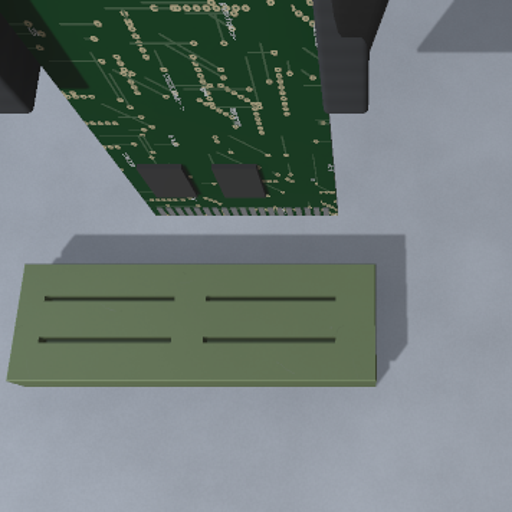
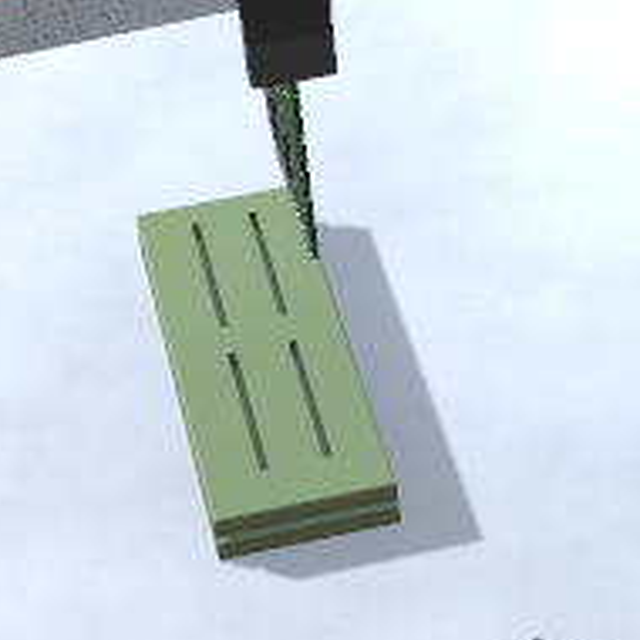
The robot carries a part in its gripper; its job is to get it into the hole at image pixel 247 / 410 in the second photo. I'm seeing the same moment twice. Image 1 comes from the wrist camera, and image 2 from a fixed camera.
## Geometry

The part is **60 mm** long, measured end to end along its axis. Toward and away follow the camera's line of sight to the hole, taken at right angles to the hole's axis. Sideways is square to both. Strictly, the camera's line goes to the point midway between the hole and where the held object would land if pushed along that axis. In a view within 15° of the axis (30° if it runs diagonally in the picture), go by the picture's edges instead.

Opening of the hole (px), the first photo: (269, 339)
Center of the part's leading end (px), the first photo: (247, 213)
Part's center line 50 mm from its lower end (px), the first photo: (173, 38)
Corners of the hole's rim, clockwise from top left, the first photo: (203, 336), (335, 336), (335, 342), (202, 342)
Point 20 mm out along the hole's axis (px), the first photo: (257, 321)
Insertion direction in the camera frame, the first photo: [0.00, 0.25, 0.97]
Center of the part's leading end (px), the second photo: (296, 202)
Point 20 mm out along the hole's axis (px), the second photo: (237, 335)
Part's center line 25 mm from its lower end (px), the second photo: (283, 100)
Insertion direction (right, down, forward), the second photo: [0.08, 0.85, 0.52]
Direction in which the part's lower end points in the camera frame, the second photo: [0.08, 0.85, 0.52]
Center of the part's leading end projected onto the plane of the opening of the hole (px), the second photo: (321, 404)
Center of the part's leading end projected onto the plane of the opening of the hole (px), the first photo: (280, 292)

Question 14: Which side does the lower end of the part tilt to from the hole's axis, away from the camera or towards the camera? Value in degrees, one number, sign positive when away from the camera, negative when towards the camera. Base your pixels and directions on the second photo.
0.0

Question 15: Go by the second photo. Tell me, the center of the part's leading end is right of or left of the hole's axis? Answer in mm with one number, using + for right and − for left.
15.7

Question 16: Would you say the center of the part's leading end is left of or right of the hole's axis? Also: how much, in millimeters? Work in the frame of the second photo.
Right, 15.7 mm

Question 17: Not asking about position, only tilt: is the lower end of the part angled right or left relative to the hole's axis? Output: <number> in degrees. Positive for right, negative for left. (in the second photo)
0.0
